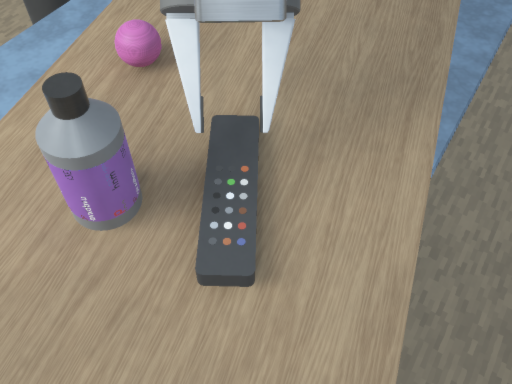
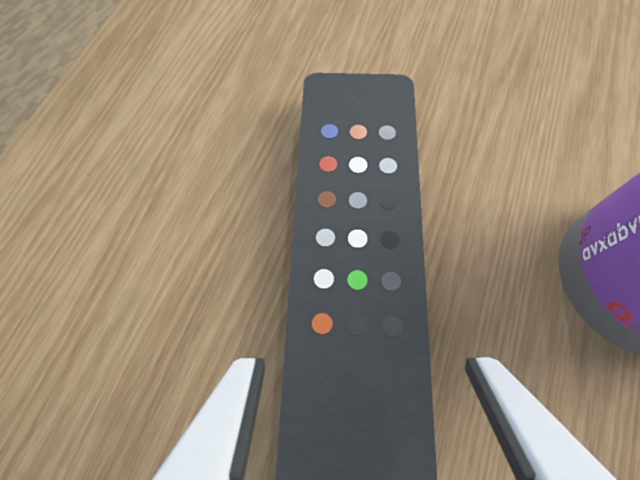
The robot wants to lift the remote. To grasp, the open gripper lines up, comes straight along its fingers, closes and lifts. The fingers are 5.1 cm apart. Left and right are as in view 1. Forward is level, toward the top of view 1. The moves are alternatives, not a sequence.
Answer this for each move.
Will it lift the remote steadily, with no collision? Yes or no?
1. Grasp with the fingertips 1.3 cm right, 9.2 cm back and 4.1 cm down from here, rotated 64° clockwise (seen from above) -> No
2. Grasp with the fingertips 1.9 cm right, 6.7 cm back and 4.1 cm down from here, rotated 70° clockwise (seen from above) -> No
